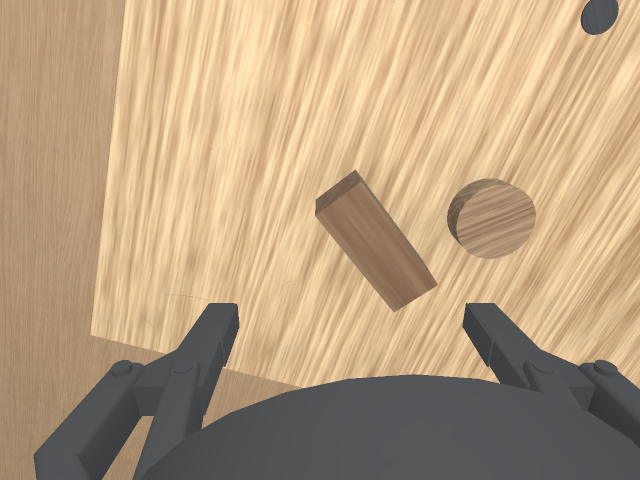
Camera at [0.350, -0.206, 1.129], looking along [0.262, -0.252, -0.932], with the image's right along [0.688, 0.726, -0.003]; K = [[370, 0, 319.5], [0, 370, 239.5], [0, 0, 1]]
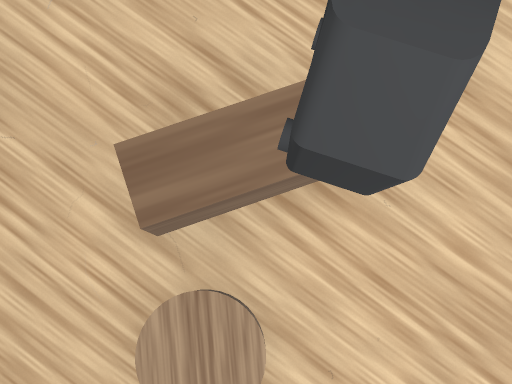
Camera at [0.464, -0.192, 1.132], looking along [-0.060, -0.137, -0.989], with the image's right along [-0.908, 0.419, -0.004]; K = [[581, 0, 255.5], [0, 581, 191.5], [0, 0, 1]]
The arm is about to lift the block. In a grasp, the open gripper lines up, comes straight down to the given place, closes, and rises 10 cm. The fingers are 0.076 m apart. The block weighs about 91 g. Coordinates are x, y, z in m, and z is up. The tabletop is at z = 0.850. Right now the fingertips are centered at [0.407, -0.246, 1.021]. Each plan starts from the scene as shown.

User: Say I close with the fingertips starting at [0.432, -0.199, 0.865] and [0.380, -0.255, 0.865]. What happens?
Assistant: It slips out as the fingers close.

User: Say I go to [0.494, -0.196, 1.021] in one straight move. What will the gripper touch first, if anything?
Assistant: Nothing

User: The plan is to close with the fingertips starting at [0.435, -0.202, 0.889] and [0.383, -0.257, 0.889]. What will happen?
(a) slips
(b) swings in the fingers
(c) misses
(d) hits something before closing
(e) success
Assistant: a

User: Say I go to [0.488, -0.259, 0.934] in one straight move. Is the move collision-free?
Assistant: Yes.

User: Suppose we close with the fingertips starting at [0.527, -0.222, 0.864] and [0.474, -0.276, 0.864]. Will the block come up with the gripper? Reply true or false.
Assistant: false

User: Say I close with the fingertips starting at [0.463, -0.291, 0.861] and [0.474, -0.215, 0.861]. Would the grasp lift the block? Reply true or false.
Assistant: true
